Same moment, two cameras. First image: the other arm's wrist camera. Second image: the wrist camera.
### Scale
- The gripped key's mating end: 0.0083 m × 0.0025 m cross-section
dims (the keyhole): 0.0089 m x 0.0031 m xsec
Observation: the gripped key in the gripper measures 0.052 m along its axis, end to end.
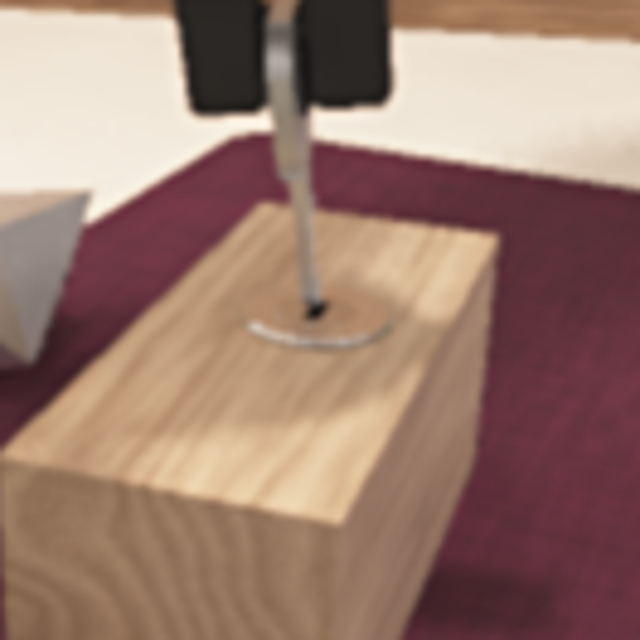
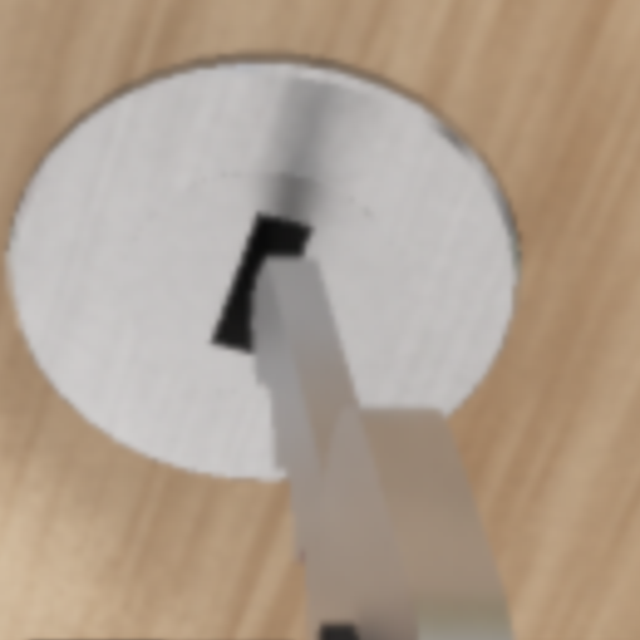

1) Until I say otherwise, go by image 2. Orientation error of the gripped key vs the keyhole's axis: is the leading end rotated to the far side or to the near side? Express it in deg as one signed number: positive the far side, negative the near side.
6.2
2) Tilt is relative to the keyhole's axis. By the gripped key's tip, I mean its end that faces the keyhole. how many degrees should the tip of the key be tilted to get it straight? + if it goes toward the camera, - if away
+6.2°
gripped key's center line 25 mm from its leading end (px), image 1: [298, 169]
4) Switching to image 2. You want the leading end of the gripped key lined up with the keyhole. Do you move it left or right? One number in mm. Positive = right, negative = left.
-0.9
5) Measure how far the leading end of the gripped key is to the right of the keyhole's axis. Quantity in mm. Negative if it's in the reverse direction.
0.9
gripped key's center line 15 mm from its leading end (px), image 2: [317, 454]
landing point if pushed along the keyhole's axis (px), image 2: [278, 285]
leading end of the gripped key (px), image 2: [278, 302]
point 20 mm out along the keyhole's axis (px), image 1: [322, 201]
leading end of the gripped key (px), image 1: [311, 302]
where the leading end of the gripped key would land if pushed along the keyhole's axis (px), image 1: [311, 310]
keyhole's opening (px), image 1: [316, 310]
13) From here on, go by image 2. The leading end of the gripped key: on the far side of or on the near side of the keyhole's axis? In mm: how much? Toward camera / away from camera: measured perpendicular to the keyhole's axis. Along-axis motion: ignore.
0.0 mm
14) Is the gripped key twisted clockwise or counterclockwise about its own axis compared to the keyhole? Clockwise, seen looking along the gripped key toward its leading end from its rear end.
counterclockwise
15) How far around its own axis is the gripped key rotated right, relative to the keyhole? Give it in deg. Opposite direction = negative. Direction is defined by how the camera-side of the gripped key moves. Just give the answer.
-11.8
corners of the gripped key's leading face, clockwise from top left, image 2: [255, 280], [304, 281], [300, 323], [251, 322]
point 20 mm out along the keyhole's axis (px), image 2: [254, 528]
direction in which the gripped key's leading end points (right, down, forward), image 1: [0.10, 0.84, 0.53]
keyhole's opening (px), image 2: [260, 285]
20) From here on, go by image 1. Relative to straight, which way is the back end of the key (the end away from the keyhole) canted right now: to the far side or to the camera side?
Camera side
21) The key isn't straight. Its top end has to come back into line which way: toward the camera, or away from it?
away
